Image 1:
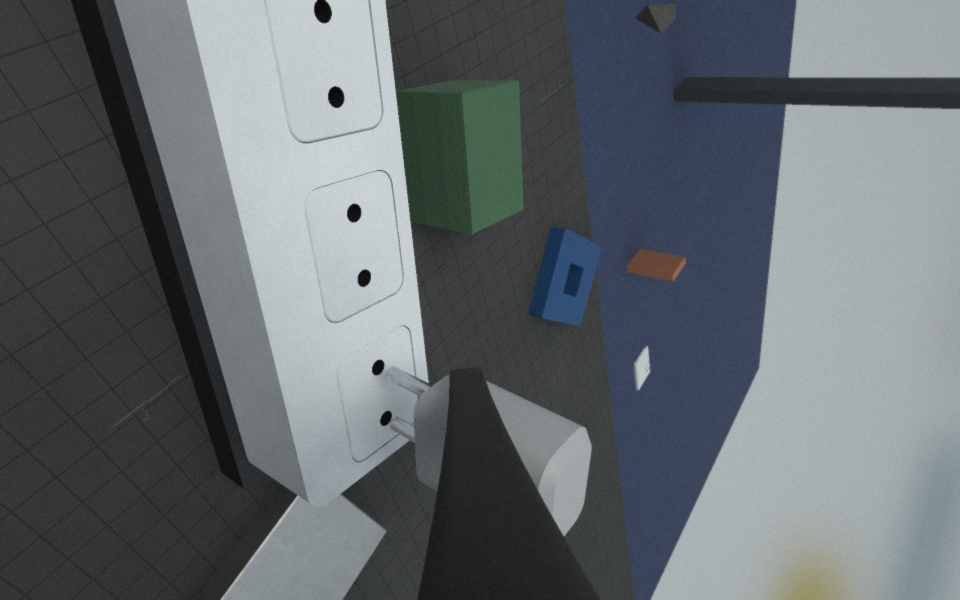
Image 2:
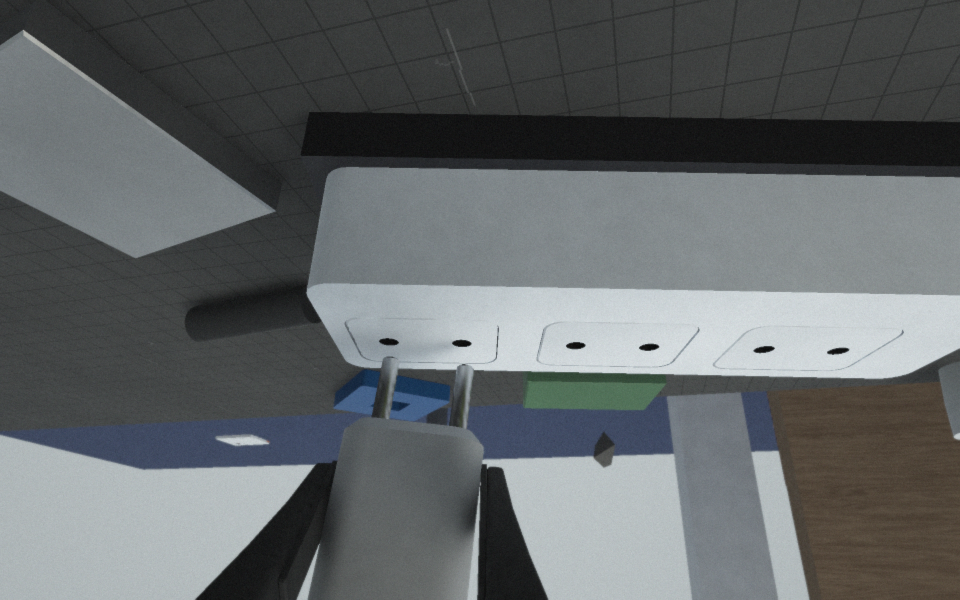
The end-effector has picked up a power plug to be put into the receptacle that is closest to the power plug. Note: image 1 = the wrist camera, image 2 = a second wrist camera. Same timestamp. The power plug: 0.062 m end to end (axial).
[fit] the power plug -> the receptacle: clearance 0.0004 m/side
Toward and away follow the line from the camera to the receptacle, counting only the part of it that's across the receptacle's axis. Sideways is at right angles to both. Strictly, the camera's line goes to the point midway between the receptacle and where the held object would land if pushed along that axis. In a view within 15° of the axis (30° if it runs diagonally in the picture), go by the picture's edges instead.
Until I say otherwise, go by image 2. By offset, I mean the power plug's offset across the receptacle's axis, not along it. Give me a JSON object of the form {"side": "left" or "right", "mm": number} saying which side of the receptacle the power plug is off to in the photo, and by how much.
{"side": "right", "mm": 1}

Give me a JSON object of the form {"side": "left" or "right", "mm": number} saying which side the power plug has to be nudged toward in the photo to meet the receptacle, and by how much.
{"side": "left", "mm": 1}

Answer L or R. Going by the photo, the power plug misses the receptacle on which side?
R

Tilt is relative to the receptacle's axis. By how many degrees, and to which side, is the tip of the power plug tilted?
5° to the right

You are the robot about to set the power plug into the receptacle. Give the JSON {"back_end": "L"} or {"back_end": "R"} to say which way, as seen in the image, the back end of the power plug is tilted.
{"back_end": "L"}

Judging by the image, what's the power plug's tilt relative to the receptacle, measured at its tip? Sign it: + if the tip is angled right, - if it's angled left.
5°

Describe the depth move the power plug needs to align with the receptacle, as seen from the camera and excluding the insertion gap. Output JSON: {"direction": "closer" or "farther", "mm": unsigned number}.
{"direction": "farther", "mm": 1}
